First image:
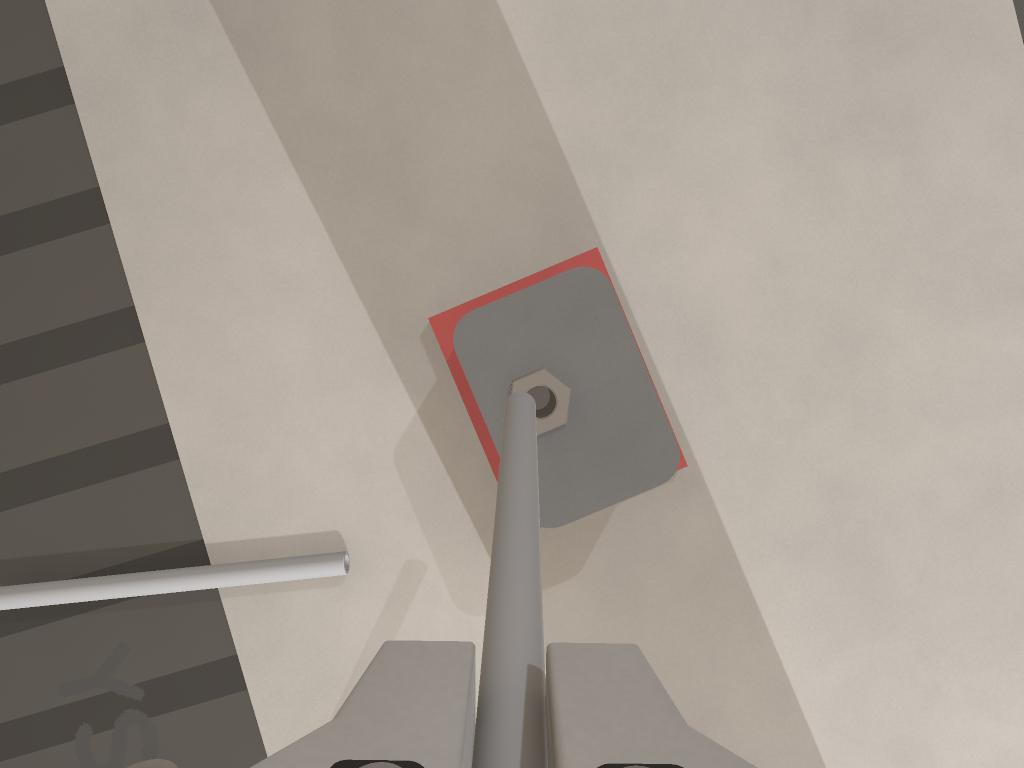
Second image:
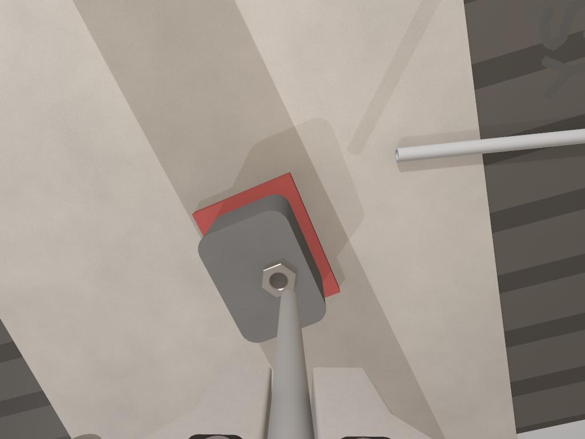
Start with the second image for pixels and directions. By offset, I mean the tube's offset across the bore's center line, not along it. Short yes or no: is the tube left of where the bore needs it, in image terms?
No

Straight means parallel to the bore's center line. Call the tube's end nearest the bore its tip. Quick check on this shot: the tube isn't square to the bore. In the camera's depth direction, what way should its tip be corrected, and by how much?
Toward the camera, 17.5°

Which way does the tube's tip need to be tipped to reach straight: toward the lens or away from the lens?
Toward the lens, by 17.5°.

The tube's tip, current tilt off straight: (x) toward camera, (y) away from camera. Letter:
y
